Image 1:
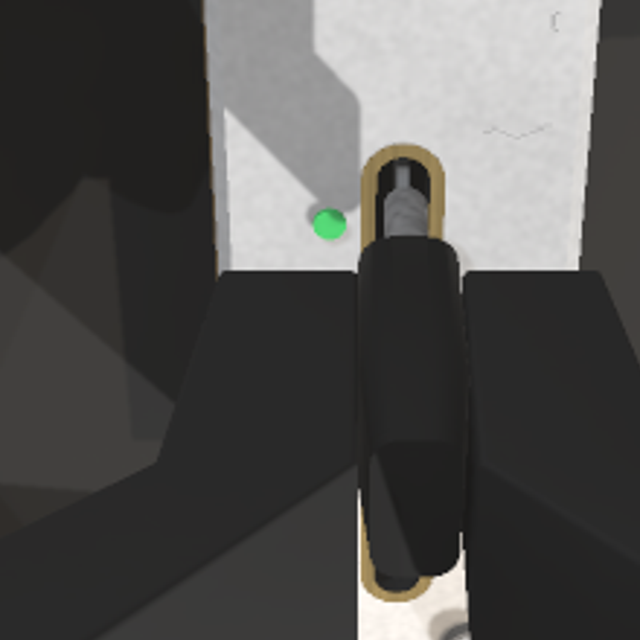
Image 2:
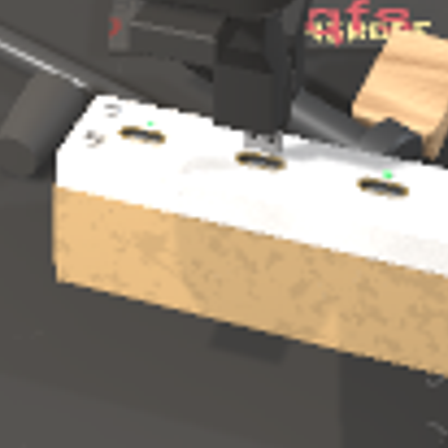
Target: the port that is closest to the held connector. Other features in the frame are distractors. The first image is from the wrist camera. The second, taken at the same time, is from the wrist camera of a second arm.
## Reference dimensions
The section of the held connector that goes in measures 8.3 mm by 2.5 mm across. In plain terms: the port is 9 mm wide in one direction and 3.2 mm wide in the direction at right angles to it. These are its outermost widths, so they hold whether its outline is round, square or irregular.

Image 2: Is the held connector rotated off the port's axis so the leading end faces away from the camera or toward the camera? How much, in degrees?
0 deg

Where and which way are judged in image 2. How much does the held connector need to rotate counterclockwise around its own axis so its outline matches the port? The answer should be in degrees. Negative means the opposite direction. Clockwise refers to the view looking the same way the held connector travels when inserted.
0

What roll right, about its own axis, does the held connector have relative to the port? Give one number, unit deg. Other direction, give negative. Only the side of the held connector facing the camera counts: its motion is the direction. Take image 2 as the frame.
0

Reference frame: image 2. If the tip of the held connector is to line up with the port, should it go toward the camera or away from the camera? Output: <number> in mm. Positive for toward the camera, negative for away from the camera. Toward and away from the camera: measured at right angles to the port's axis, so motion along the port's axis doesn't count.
-0.1

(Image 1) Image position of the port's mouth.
(402,222)

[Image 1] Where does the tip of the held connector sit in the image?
(404,246)

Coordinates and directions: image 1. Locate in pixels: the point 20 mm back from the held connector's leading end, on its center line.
(413,456)

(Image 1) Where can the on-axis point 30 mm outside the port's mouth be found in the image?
(414,549)

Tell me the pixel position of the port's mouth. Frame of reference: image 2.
(260,161)

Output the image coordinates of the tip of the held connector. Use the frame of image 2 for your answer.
(262,148)

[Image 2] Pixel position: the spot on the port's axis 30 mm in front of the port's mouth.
(265,37)

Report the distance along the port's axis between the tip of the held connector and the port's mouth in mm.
3.3 mm

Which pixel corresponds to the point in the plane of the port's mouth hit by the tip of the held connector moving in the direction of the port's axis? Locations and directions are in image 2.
(261,161)

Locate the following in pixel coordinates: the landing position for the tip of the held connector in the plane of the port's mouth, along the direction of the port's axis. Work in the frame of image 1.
(403,217)
